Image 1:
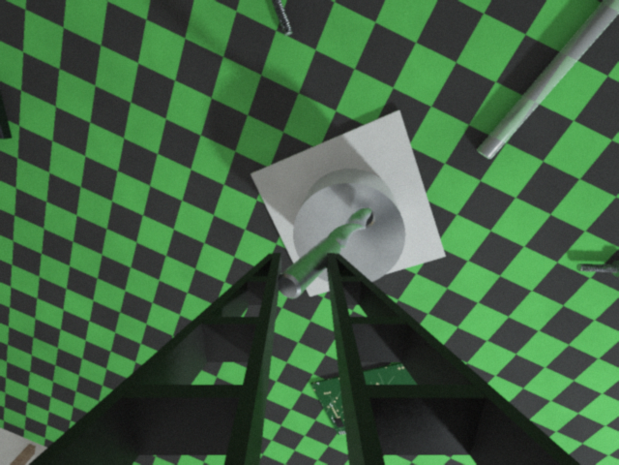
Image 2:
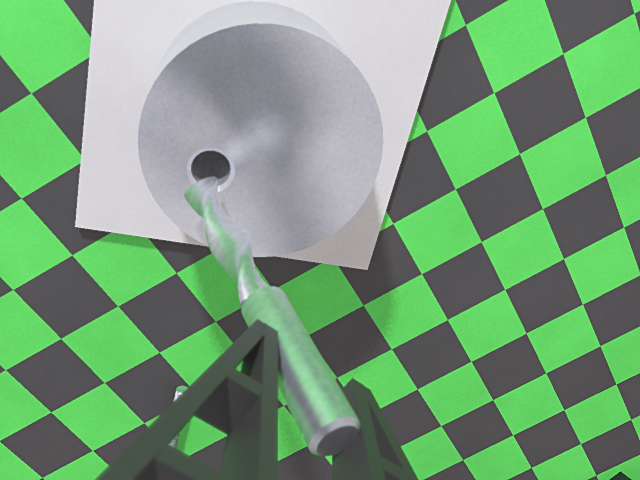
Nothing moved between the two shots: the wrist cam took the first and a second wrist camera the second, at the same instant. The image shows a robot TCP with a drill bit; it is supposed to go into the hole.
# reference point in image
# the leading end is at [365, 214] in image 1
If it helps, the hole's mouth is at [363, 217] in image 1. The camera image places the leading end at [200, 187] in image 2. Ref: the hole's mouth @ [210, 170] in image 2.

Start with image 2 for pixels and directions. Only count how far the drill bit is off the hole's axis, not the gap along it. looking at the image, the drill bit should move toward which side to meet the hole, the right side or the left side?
the right side
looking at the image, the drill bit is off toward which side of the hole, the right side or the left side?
the left side
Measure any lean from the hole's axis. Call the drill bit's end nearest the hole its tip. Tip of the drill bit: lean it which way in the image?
Right
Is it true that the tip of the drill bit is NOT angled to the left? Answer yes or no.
no
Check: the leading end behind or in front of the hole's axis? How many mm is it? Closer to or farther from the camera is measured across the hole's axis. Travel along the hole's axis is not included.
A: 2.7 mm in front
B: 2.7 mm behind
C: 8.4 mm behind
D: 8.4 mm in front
B
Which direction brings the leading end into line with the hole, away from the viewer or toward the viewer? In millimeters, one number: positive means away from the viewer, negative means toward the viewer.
-2.7
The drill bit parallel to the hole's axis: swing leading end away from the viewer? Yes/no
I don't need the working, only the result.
Yes
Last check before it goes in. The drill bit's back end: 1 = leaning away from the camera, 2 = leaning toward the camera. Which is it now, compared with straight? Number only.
1
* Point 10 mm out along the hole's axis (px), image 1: [364, 224]
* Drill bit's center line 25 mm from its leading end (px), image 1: [346, 232]
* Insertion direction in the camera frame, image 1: [0.14, -0.39, 0.91]
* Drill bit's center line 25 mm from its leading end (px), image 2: [234, 250]
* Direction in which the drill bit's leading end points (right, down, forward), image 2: [-0.42, -0.59, 0.69]
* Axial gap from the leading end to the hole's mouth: 5.0 mm
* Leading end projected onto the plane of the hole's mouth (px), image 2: [201, 180]
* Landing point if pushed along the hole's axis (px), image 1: [365, 211]
